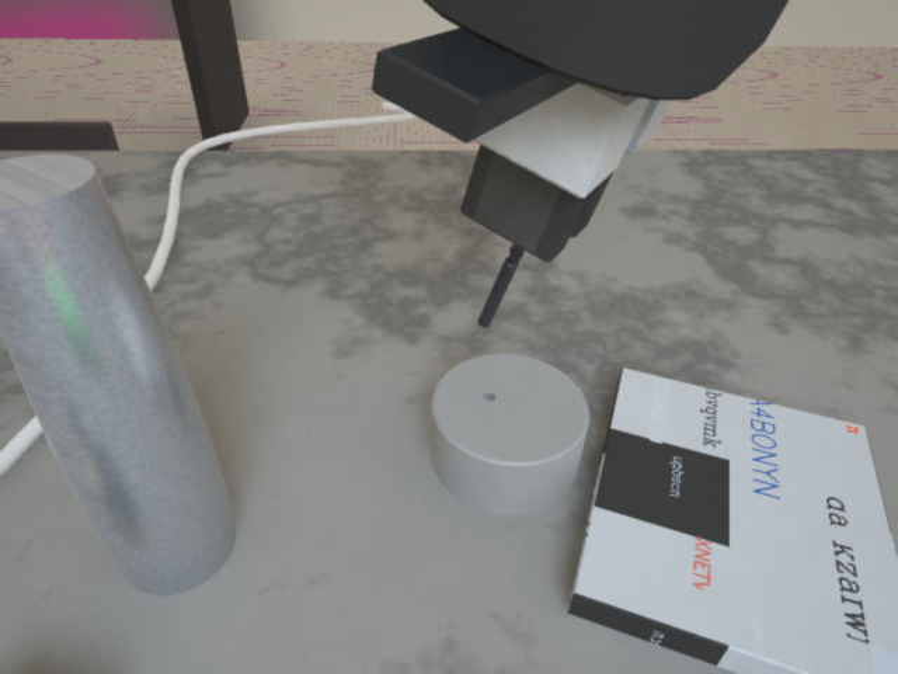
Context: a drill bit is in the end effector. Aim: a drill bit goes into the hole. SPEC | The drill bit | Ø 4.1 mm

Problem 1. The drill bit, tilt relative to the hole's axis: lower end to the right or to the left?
left

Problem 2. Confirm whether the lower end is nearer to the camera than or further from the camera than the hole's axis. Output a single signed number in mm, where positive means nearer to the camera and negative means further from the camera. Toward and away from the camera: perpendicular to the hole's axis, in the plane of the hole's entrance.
6.2

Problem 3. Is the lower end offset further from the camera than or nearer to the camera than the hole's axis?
nearer

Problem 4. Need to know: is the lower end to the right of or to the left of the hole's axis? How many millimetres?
left, 4.0 mm

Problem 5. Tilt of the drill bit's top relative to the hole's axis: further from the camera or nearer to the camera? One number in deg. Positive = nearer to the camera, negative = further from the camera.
14
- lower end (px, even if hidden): (483, 323)
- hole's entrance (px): (489, 396)
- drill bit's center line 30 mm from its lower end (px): (513, 257)
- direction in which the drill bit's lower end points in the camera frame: [-0.23, 0.58, 0.78]
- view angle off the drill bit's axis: 41°

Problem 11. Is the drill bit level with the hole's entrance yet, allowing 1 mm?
no
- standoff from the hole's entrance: 37.1 mm
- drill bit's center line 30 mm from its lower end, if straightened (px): (490, 238)
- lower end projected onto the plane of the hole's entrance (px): (477, 408)
